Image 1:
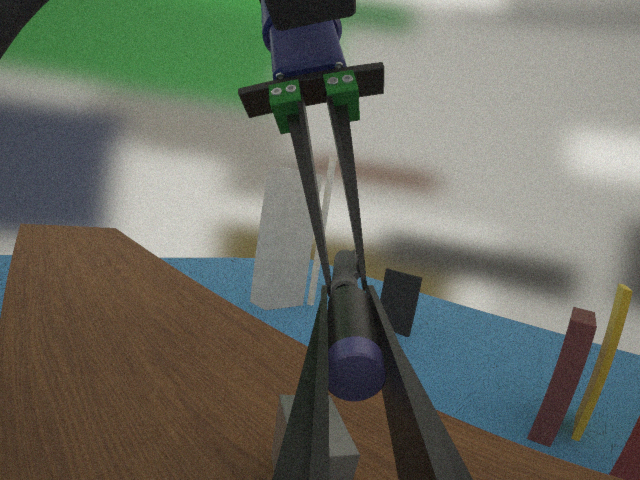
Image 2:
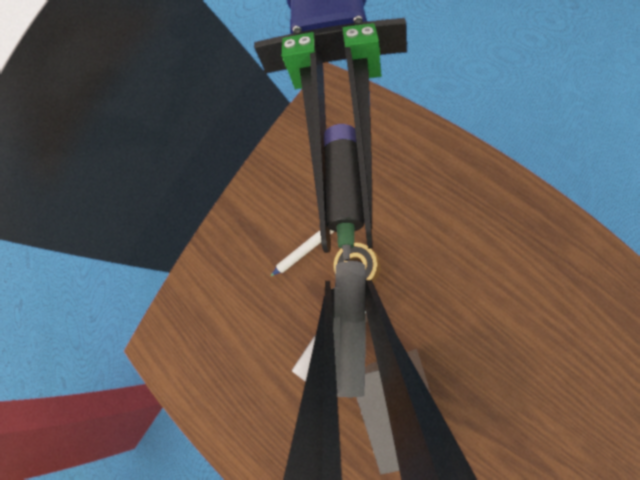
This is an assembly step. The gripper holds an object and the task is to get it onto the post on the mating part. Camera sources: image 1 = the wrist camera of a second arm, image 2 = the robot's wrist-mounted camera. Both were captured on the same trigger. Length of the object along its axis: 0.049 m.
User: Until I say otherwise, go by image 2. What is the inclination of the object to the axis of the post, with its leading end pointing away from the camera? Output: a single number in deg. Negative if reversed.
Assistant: -1

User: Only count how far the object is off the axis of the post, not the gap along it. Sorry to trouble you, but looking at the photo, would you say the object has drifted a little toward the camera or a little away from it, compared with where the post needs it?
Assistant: away

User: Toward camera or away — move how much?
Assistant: 2 mm toward the camera.

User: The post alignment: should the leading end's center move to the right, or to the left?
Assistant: Left

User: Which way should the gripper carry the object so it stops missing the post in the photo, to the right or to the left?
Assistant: It should carry it to the left.
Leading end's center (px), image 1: (344, 293)
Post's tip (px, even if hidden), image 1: (347, 289)
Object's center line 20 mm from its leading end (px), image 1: (344, 277)
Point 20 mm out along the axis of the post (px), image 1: (345, 273)
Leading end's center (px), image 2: (350, 264)
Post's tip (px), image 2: (346, 260)
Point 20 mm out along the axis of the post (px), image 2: (348, 312)
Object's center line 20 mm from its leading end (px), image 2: (350, 317)
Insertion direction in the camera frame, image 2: [0.00, -0.94, 0.35]
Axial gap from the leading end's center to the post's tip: 1 mm
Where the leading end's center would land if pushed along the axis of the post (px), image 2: (350, 261)
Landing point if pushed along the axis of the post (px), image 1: (344, 294)
